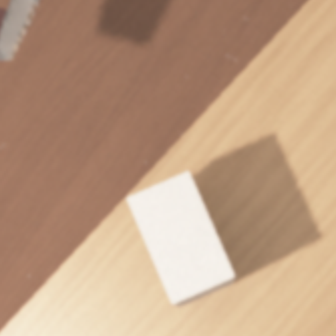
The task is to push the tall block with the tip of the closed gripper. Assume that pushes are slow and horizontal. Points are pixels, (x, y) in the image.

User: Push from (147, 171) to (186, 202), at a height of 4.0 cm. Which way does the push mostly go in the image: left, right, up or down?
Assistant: right

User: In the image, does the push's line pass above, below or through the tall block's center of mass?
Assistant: Above it

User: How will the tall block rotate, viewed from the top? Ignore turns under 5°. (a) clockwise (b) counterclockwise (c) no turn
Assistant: a
